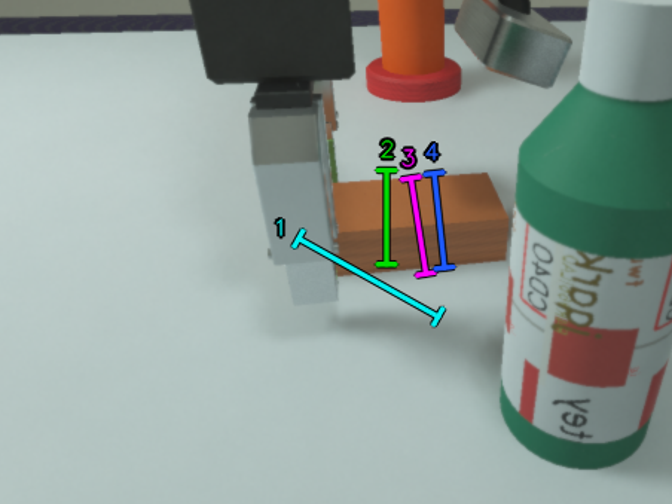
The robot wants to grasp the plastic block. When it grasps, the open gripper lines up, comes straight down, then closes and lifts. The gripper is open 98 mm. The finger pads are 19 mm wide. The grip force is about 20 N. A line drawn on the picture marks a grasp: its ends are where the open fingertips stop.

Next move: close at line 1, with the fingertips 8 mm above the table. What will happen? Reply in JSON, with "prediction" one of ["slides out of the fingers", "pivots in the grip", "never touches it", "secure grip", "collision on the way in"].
{"prediction": "slides out of the fingers"}
